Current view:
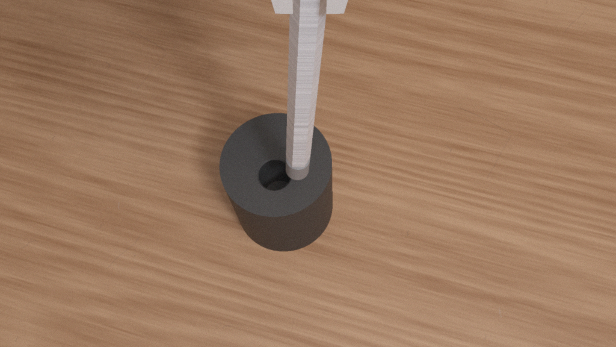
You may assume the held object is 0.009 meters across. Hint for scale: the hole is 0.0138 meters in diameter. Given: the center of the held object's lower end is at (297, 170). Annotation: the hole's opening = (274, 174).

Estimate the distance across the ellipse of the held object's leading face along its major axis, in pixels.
18 px
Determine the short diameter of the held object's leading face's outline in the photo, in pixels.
16 px
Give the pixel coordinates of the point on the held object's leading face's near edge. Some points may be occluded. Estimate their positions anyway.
(298, 178)
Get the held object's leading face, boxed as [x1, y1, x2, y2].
[288, 162, 306, 178]
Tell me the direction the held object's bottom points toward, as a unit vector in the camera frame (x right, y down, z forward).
[-0.05, 0.39, 0.92]
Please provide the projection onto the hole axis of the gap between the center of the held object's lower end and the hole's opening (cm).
1.86 cm
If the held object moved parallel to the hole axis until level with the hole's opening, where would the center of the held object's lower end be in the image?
(299, 187)
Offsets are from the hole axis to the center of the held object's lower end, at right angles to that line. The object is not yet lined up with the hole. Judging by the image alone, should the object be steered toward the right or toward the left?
Toward the left
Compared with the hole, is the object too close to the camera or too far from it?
Too close
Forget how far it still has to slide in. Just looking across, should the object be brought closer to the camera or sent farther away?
farther away
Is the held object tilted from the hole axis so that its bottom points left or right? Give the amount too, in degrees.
Left, 5°
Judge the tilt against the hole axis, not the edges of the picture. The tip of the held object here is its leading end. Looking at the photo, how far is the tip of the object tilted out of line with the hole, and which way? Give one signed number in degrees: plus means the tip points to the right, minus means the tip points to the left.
-5°
